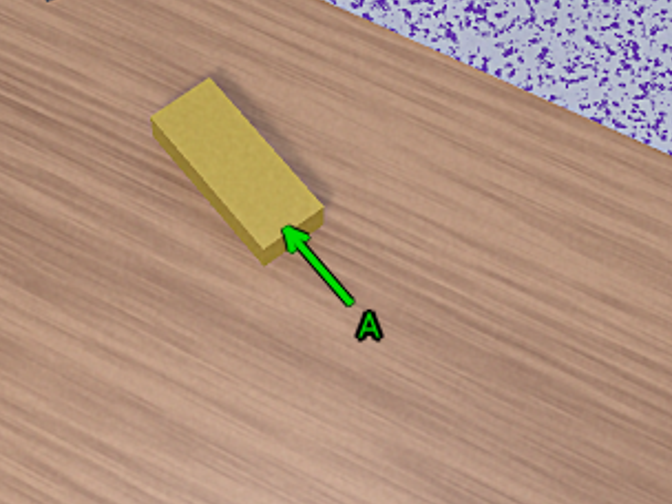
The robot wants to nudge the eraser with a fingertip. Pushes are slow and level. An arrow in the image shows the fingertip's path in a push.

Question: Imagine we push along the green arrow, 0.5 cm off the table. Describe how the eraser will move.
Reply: It slides along with almost no turn.
